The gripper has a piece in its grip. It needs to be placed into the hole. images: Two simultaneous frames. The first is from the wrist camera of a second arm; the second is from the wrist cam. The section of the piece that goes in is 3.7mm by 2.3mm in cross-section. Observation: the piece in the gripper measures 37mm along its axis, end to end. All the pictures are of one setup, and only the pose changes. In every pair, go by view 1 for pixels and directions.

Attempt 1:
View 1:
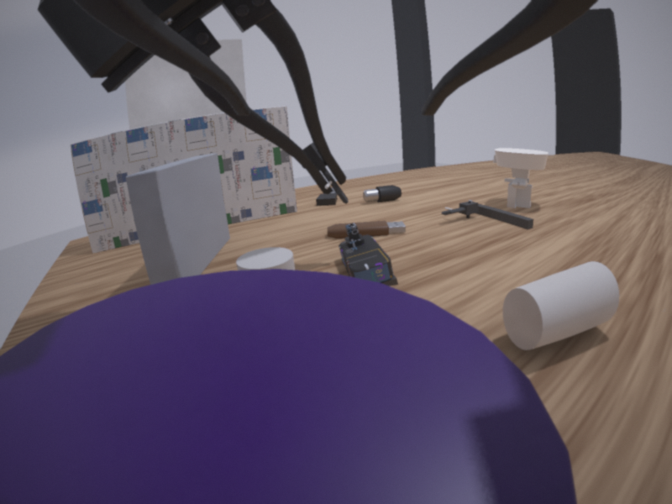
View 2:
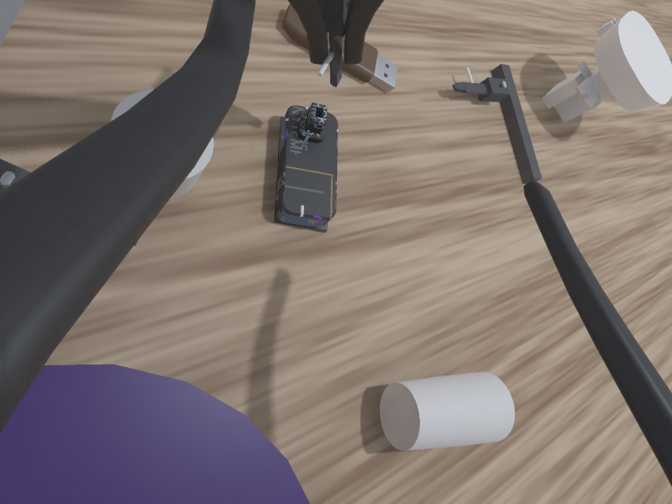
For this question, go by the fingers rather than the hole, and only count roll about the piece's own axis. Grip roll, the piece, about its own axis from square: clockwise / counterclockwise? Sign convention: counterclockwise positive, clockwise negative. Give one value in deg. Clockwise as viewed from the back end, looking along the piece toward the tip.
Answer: -25
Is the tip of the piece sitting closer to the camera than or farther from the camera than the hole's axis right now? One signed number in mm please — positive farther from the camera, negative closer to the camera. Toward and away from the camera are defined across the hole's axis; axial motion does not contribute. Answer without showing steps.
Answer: +3.3

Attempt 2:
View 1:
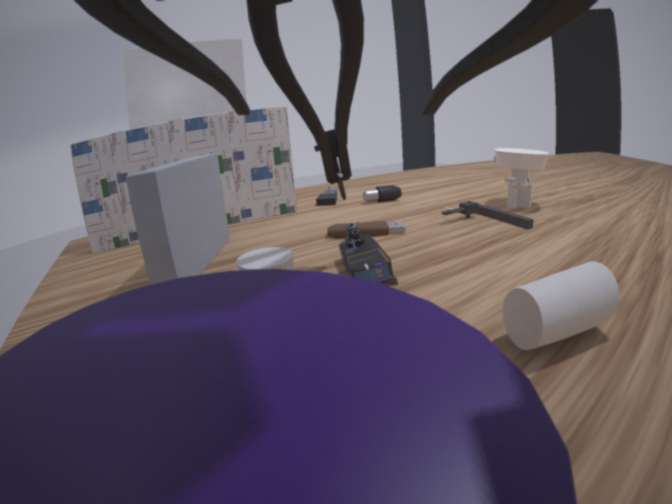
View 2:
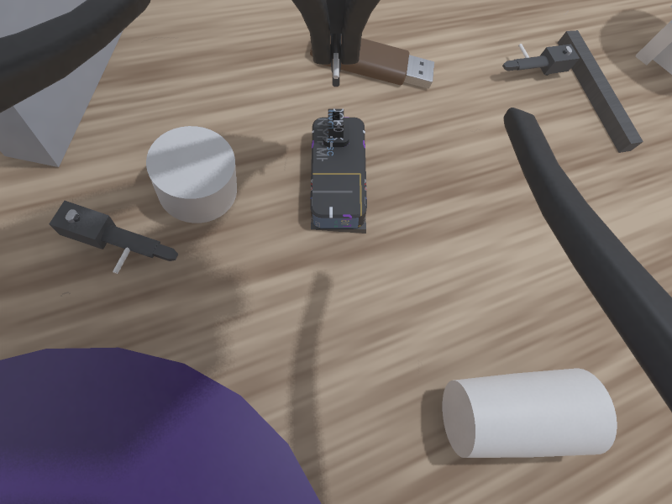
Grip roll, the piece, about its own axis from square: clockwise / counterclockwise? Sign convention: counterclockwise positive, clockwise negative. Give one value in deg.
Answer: 0
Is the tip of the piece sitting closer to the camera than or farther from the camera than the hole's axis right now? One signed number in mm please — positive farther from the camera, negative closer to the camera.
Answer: 0.0

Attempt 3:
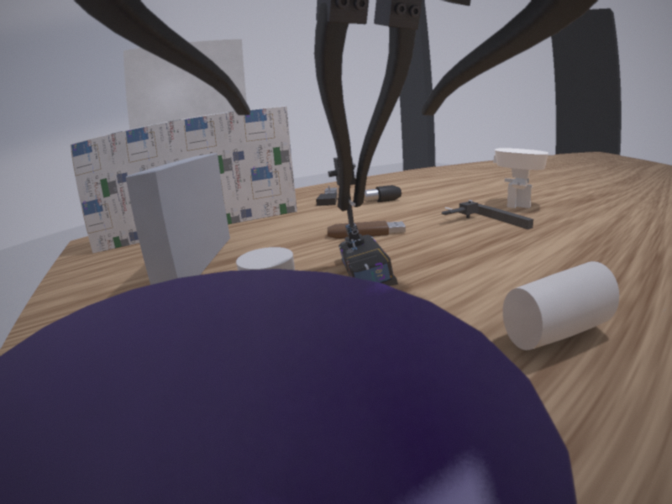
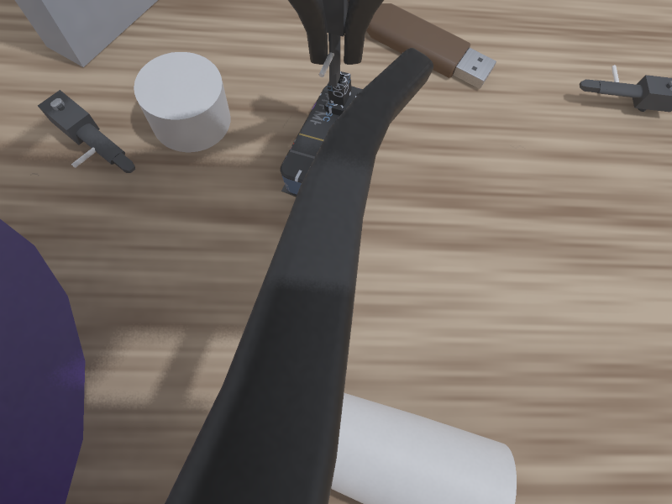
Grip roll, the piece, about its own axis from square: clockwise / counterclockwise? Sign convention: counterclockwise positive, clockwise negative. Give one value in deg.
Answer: -20
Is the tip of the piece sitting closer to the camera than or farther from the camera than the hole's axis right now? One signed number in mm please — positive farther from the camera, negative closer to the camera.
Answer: -3.0

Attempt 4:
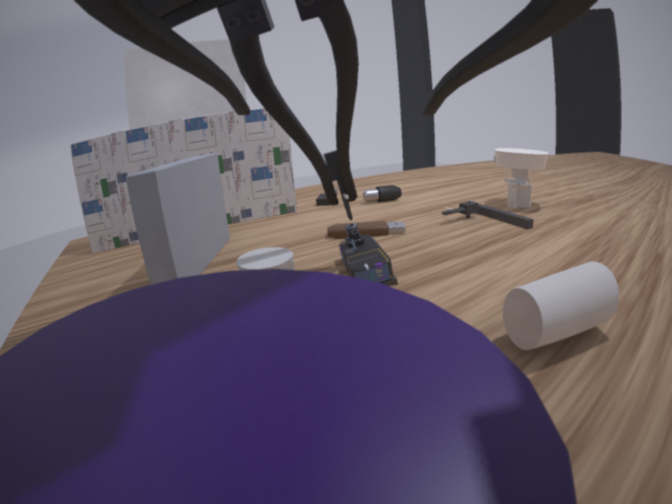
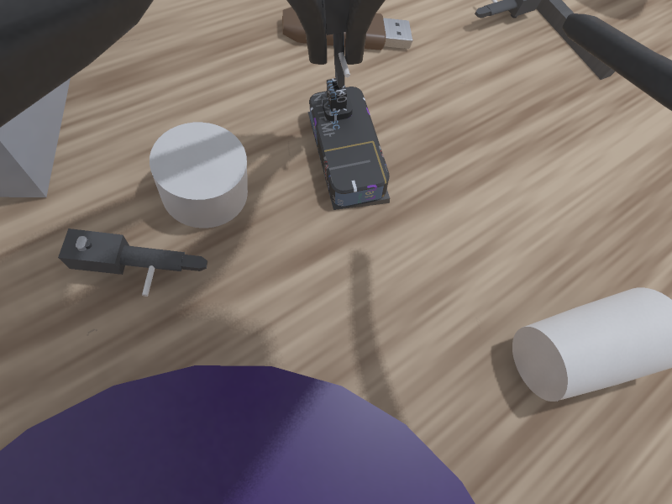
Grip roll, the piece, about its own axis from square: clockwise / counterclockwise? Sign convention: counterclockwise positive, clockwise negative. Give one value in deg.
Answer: +12
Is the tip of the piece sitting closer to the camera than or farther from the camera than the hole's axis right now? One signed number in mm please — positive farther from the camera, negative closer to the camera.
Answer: -3.8

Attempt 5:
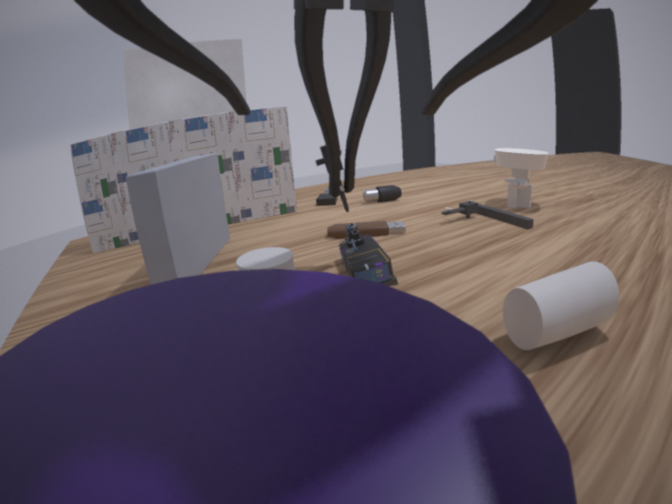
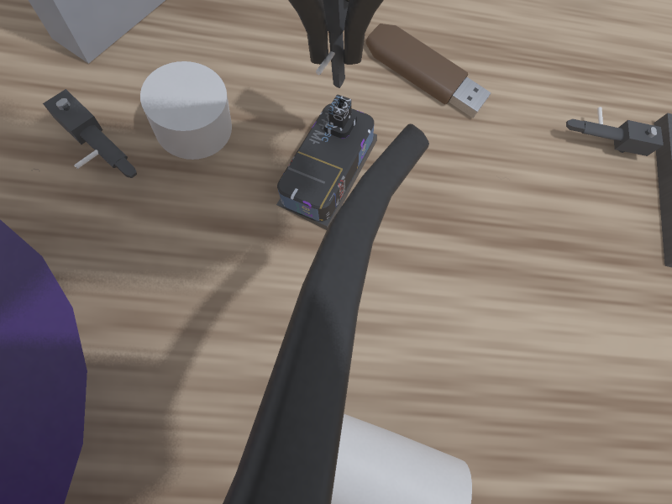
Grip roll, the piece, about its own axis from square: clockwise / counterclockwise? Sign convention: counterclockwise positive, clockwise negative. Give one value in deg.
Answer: -28
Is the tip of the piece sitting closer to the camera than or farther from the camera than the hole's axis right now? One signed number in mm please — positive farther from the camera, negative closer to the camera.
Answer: 0.0

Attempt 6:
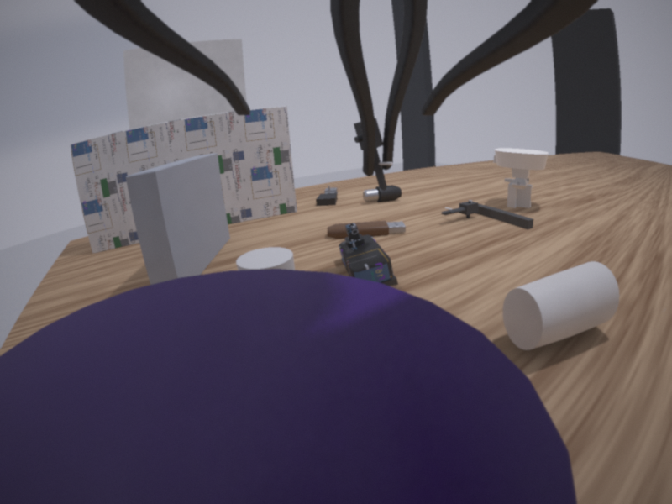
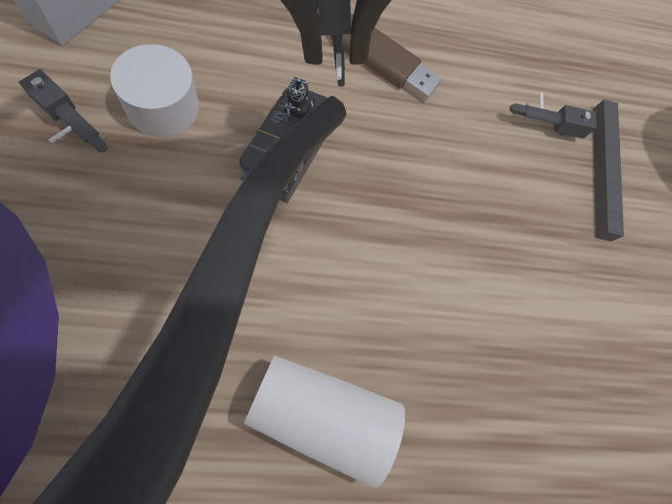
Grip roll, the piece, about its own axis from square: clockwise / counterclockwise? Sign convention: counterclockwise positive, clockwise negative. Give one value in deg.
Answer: 0
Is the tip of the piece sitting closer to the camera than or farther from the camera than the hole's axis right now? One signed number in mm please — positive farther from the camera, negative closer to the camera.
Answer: -2.0
